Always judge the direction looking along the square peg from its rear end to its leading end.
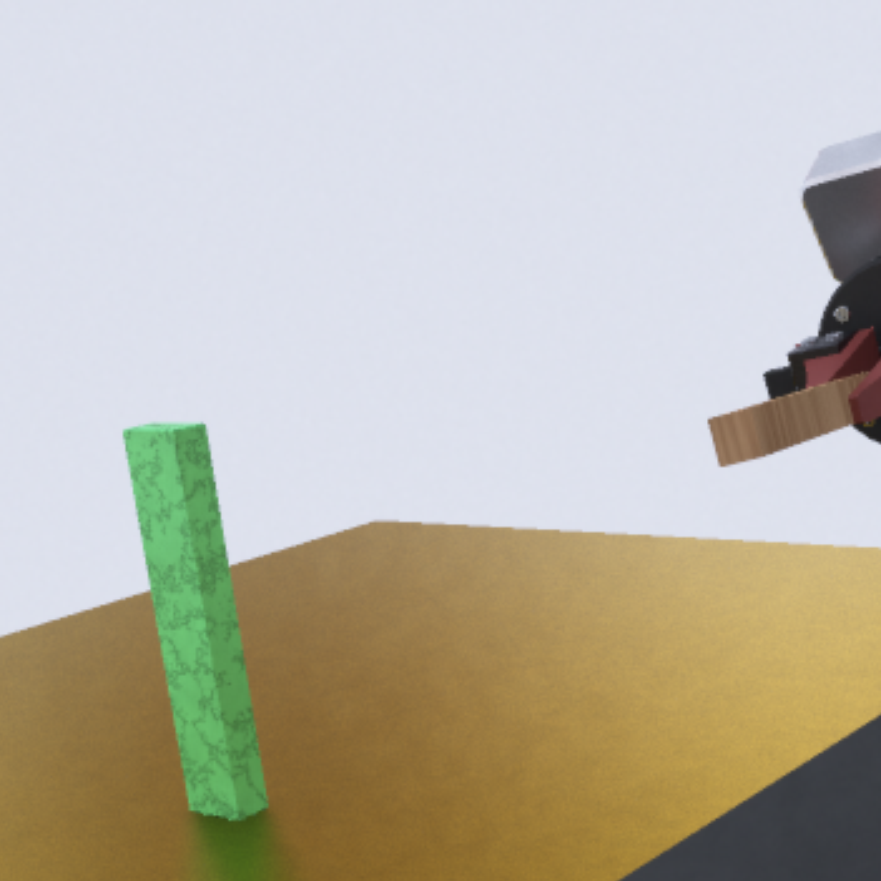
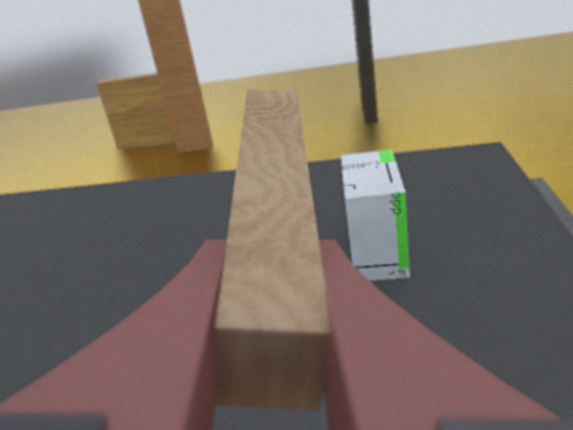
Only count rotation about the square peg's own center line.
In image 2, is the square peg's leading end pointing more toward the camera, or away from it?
Away
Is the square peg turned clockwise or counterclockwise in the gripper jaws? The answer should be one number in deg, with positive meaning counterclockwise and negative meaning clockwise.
-3
